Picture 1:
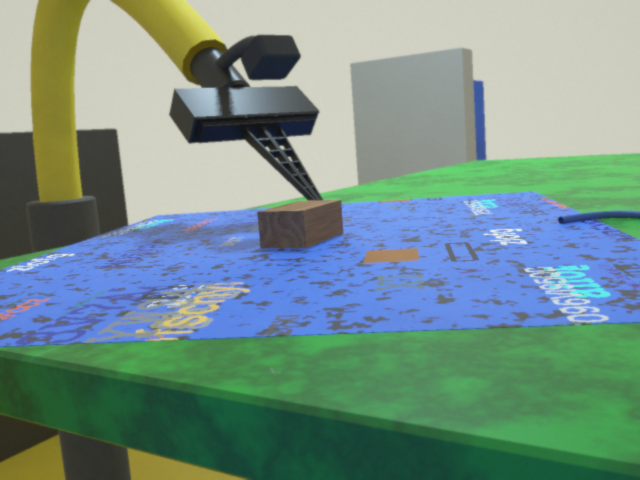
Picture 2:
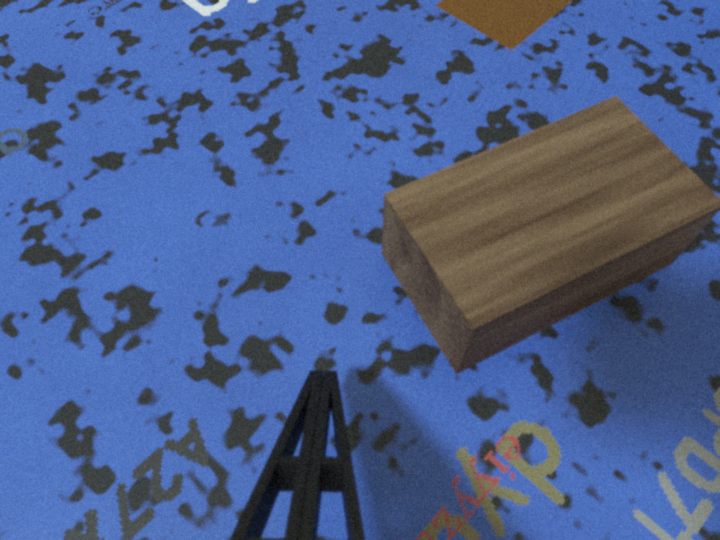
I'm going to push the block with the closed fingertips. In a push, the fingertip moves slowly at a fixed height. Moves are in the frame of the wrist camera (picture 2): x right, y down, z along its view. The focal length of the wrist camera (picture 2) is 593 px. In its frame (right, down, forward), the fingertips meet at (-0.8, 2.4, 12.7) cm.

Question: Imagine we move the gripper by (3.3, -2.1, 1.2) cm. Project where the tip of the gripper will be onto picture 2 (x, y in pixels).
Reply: (467, 281)

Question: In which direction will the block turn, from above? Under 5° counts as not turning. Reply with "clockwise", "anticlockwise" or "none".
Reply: none

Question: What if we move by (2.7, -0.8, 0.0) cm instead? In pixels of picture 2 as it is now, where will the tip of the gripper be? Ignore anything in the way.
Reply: (449, 341)

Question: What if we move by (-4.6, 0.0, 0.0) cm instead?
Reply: (111, 380)

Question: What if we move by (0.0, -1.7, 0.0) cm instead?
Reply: (323, 301)
